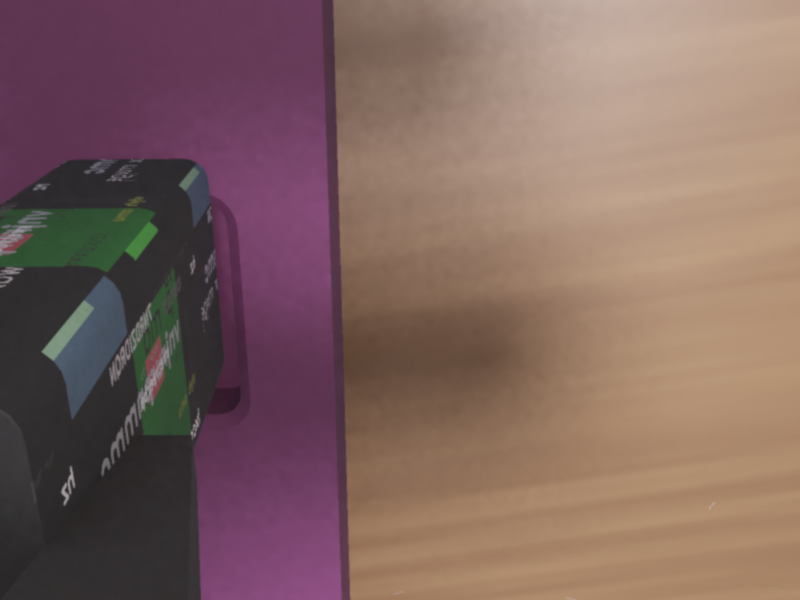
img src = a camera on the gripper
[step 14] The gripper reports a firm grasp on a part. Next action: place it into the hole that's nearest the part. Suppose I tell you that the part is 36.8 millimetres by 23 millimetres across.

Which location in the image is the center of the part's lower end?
(143, 274)
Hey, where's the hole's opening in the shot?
(158, 317)
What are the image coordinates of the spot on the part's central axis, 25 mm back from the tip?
(96, 340)
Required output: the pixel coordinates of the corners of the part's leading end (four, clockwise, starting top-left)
(50, 159), (206, 158), (225, 376), (85, 379)
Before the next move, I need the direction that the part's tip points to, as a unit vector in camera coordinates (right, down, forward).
[-0.04, -0.38, 0.93]
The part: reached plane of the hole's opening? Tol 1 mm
yes
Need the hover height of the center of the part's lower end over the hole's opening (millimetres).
1
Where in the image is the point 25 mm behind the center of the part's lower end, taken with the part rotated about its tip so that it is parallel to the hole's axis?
(88, 337)
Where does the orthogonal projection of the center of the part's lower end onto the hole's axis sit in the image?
(156, 319)
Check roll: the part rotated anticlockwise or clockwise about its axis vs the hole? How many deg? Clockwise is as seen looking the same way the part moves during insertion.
0°
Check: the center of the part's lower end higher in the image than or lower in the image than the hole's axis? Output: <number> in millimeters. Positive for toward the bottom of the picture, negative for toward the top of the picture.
-8
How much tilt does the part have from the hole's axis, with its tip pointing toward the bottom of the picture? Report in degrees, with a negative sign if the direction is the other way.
-1
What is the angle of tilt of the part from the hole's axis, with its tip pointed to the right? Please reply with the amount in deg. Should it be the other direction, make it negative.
-2
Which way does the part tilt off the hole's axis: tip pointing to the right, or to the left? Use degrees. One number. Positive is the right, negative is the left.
-2
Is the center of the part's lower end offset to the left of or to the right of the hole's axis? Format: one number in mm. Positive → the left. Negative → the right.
+1
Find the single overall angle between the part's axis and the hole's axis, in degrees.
3
